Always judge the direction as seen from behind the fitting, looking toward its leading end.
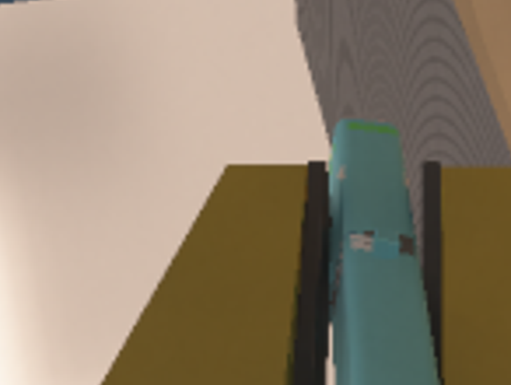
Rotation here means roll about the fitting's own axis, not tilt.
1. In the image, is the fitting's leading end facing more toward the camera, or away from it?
Away
